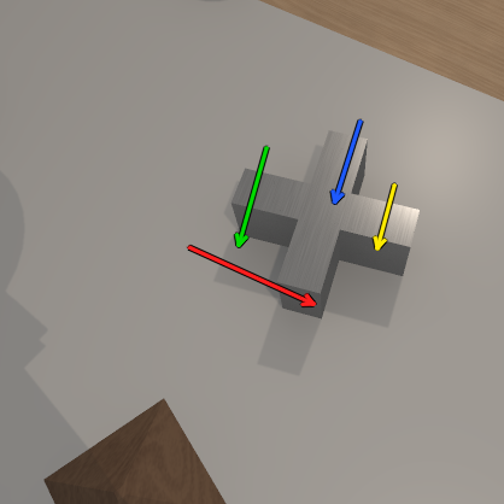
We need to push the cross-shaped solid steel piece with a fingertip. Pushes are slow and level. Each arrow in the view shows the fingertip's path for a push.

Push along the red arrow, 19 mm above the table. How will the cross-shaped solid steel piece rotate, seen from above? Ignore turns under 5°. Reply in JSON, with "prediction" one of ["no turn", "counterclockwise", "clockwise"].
{"prediction": "counterclockwise"}
